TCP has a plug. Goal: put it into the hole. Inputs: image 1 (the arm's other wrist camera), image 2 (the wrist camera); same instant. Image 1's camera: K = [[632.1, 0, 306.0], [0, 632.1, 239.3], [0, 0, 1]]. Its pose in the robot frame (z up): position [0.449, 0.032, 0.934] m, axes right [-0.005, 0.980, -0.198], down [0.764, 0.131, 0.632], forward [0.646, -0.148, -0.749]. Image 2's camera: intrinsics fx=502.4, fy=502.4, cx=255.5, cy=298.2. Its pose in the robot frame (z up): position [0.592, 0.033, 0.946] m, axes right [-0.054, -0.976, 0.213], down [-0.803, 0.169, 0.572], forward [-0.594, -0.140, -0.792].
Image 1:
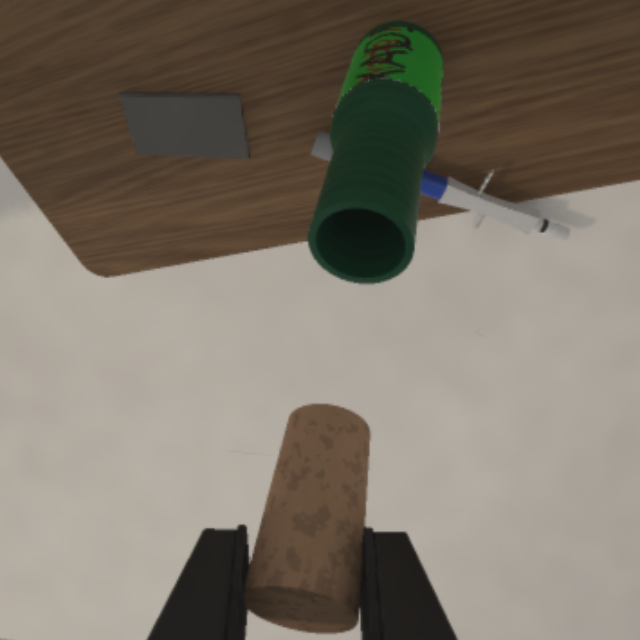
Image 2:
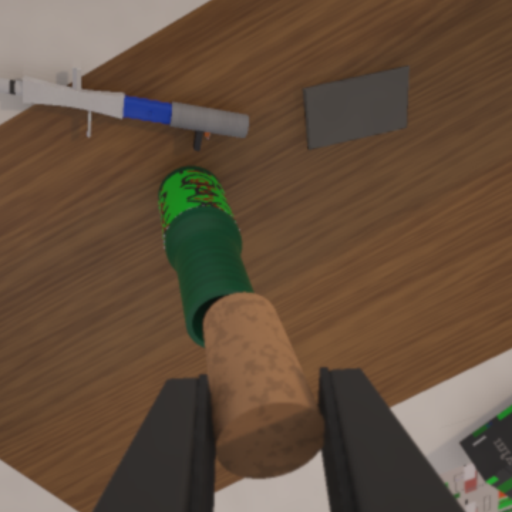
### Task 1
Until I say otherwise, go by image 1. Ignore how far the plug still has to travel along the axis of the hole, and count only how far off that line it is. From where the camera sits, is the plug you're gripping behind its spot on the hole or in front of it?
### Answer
Behind
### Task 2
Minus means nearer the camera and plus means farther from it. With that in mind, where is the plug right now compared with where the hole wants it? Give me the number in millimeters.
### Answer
+18.2 mm
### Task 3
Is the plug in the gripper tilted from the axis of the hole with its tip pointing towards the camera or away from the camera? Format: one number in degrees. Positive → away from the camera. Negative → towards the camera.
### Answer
-1
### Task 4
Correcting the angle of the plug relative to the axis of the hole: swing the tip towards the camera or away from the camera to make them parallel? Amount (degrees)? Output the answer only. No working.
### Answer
1° away
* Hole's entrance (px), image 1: [360, 244]
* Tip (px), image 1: [328, 428]
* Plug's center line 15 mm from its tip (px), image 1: [313, 521]
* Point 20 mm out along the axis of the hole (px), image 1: [341, 332]
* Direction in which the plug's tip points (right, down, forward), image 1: [0.17, -0.65, 0.74]
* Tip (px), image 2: [240, 323]
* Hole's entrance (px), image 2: [224, 321]
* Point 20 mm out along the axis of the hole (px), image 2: [240, 380]
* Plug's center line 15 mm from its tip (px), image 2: [256, 382]
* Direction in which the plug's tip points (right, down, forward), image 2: [-0.18, -0.56, 0.81]
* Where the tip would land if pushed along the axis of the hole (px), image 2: [219, 254]
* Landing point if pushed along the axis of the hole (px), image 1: [350, 318]
